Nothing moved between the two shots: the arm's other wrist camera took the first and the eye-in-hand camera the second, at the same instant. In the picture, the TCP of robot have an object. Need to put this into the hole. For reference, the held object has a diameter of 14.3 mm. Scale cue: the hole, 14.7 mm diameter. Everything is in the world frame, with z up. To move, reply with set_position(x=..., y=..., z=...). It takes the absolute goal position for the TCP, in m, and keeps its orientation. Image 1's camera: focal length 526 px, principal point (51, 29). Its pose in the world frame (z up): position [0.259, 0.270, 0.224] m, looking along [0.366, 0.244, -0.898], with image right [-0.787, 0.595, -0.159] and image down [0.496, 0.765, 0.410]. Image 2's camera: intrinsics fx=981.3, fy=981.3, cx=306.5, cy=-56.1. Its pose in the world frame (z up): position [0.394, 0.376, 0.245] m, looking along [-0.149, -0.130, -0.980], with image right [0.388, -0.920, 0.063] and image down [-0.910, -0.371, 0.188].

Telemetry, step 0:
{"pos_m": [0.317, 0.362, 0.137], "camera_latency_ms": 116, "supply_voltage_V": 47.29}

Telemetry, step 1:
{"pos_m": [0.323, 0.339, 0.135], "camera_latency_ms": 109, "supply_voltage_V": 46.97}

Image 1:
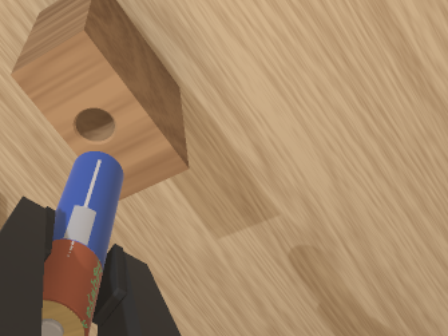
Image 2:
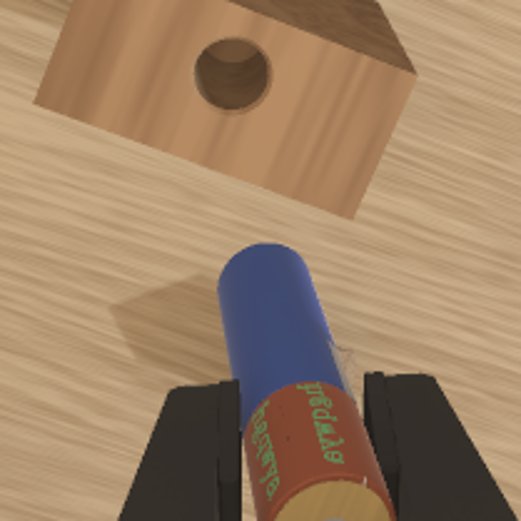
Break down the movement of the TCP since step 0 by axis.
[0.006, -0.023, -0.002]
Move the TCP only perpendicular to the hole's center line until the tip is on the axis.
set_position(x=0.337, y=0.351, z=0.135)
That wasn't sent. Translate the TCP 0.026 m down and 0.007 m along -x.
set_position(x=0.316, y=0.339, z=0.109)
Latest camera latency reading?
109 ms
